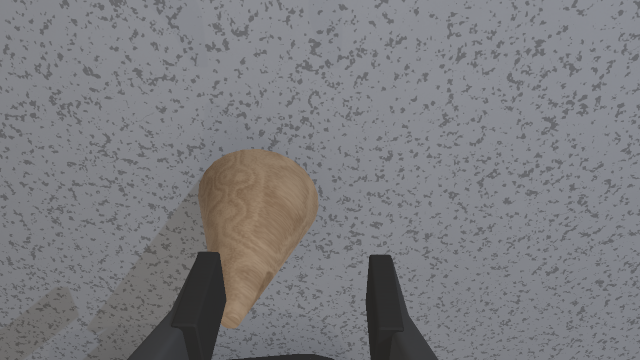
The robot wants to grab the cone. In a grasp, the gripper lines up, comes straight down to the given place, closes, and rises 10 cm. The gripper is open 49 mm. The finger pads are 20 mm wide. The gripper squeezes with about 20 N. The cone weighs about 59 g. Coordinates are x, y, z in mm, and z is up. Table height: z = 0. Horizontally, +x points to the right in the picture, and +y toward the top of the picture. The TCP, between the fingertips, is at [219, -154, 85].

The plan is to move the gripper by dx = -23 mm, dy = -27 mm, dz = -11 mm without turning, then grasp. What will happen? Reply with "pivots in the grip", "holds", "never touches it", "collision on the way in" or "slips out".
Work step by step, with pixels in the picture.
Open fingertips: [177, 306] and [301, 308]
Their height above the table: 74 mm
Way in: clear.
The fingers overlap it by 7 mm from their tips.
Width at the pads: 11 mm
Once gripped, the pads press on it about 20° from head-on.
Weight: about 59 g
Center of mass: [252, 228], 0 mm horizontally from the middle of where it's gripped
The pads can hold that.
Answer: holds
